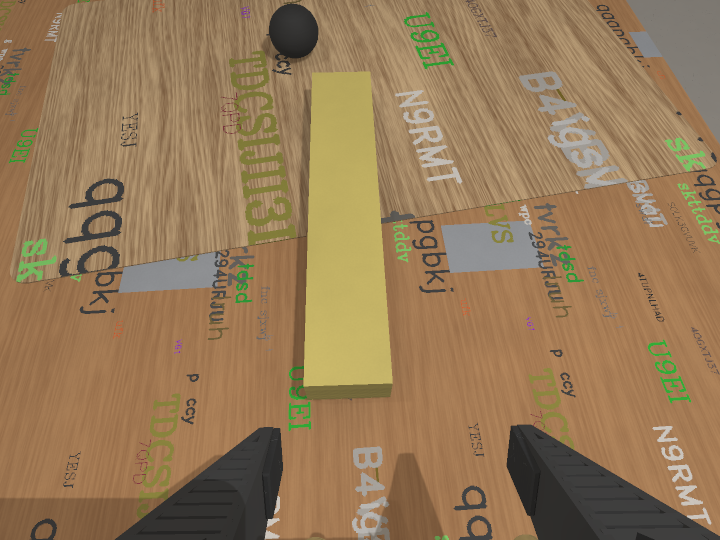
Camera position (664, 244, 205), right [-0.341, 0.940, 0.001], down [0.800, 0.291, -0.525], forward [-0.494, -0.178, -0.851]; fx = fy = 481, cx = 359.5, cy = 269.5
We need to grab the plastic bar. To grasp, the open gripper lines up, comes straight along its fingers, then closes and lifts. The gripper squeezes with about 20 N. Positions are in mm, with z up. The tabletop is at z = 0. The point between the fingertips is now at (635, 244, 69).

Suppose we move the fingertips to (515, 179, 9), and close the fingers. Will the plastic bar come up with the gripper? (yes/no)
yes

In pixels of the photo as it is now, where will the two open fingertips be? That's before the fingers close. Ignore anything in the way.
(280, 202) and (397, 201)
